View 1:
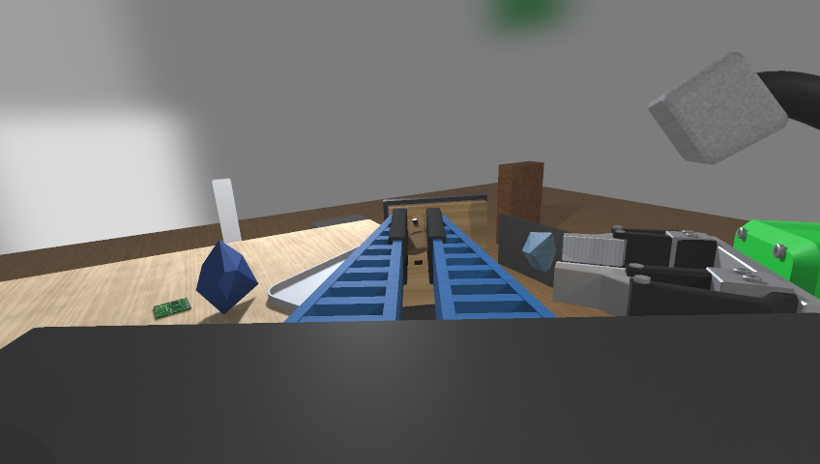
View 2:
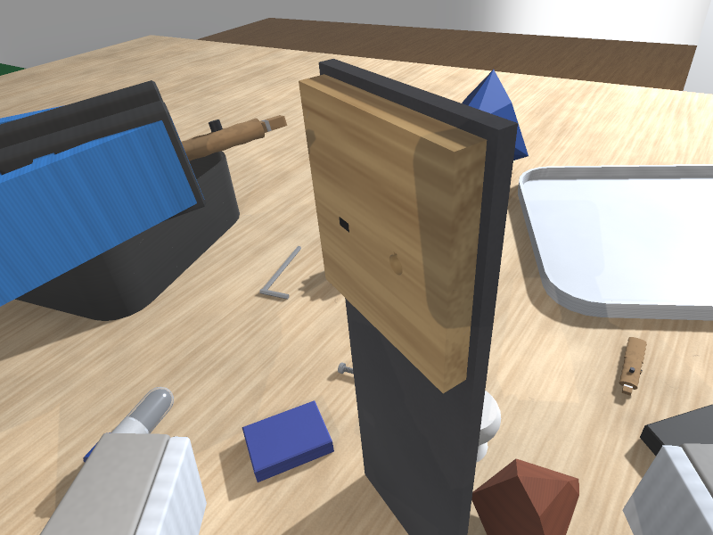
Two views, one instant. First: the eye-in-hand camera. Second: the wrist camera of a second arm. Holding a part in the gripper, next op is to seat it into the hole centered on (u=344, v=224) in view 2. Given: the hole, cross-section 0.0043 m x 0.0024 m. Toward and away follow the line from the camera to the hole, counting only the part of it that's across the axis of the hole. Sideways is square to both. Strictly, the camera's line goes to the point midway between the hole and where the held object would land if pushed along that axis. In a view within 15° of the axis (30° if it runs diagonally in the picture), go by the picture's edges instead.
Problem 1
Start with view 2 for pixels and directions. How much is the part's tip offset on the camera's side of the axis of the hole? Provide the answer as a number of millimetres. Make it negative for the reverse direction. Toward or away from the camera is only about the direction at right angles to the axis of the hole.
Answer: +11.8

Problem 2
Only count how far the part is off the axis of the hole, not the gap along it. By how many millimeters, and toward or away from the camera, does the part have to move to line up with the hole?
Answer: 11.8 mm away from the camera.

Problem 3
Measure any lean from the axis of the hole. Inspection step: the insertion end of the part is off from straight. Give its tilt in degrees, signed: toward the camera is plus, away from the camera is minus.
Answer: 10°

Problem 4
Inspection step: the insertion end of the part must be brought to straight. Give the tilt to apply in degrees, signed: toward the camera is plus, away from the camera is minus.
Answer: -10°

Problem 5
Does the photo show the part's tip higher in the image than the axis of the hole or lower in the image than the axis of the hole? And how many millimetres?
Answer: higher, 25.7 mm

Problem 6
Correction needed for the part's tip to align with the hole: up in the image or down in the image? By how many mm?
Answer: down, 25.7 mm
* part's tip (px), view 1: (416, 217)
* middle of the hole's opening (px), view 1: (418, 262)
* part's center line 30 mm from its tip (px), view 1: (417, 241)
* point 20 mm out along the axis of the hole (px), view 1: (424, 277)
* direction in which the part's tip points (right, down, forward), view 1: [0.01, -0.37, 0.93]
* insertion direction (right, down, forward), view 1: [-0.13, -0.29, 0.95]
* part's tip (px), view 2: (283, 120)
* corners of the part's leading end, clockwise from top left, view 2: (280, 114), (284, 115), (287, 125), (283, 124)
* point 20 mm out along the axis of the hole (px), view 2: (269, 254)
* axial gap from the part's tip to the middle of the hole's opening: 10.5 mm
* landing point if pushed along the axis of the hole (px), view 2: (328, 107)
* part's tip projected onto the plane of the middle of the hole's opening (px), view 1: (413, 212)
